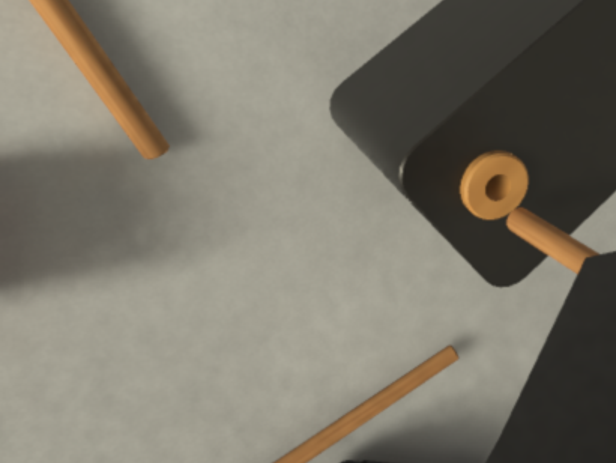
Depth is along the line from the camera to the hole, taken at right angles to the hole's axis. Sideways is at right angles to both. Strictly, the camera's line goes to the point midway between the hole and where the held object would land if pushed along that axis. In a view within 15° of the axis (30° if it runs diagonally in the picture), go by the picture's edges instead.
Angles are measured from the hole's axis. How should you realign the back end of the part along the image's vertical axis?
Tilt it down
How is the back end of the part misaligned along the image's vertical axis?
Tilted up
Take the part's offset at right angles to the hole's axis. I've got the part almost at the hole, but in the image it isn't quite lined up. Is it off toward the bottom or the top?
bottom
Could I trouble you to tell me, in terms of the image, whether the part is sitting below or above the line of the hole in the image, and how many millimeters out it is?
Below, 2 mm
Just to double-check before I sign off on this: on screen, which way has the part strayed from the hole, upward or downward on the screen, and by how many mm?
Downward, 2 mm
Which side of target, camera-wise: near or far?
Far.
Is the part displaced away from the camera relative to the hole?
Yes
